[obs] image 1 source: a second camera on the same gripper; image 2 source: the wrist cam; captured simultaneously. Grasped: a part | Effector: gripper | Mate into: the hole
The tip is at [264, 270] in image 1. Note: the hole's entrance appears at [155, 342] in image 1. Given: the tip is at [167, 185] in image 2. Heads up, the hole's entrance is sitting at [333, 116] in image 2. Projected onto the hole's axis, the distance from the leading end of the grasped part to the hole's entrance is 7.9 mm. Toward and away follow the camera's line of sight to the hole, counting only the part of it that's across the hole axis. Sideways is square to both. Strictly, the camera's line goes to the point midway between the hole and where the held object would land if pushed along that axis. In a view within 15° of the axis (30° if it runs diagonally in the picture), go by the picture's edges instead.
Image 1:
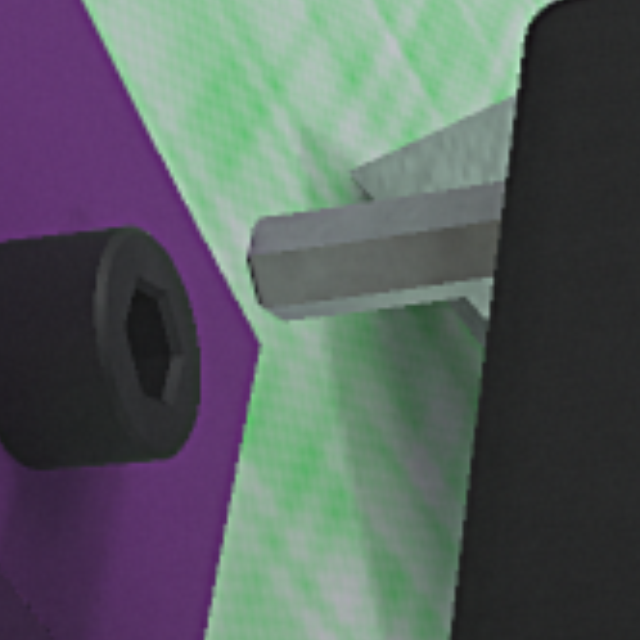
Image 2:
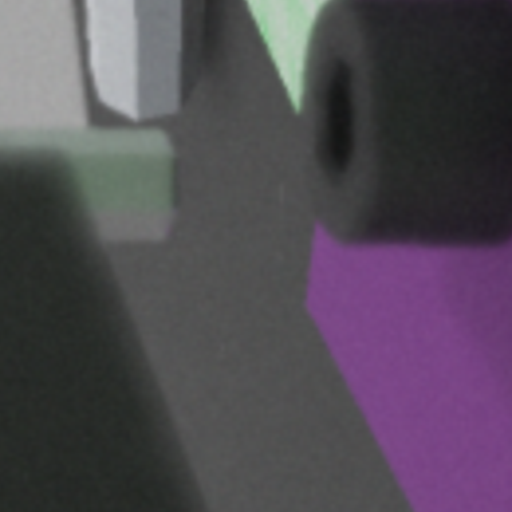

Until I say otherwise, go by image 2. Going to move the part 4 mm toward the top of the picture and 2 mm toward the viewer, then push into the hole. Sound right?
Yes. It's already straight, so go ahead.
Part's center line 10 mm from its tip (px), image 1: [450, 244]
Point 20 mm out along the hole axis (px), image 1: [513, 295]
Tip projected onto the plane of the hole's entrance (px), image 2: [323, 186]
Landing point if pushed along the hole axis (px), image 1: [126, 287]
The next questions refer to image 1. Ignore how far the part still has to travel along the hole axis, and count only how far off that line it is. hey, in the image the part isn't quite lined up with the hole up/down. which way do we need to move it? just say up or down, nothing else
down
